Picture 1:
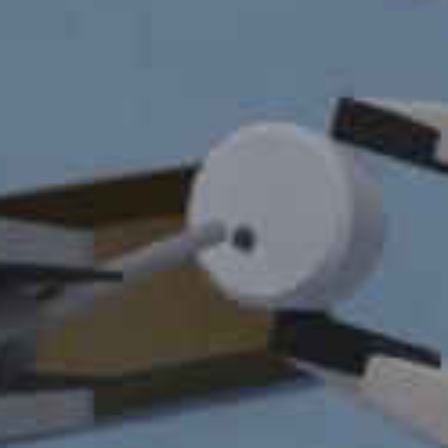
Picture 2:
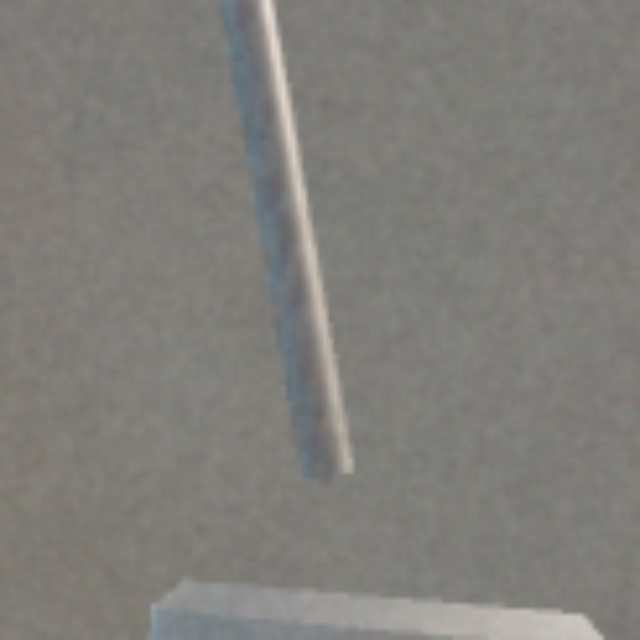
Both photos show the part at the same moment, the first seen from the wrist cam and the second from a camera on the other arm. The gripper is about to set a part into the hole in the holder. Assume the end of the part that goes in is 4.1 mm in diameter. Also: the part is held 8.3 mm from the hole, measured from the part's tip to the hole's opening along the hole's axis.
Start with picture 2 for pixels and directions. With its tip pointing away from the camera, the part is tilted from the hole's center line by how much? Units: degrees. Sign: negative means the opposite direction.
7

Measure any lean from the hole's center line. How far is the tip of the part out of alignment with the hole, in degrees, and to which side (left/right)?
15 degrees, right

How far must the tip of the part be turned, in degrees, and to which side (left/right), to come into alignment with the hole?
15 degrees, left

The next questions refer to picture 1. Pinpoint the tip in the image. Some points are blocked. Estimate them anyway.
x=219, y=230

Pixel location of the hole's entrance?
x=243, y=240

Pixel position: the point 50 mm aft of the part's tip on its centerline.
x=42, y=306

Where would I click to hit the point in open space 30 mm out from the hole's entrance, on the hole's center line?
x=148, y=226

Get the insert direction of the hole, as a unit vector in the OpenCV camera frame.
[0.65, 0.00, 0.76]

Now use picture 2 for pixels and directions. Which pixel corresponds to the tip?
x=329, y=481

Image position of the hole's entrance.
x=306, y=590

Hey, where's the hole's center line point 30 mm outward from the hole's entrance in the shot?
x=340, y=198

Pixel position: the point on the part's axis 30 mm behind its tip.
x=261, y=92

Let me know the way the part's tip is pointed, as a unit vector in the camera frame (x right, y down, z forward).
[0.17, 0.98, -0.03]

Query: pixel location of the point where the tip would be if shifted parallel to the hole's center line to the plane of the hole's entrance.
x=319, y=592

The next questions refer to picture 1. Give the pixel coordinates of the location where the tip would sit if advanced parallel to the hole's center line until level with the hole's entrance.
x=242, y=234

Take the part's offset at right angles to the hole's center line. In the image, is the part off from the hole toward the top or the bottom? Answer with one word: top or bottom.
top
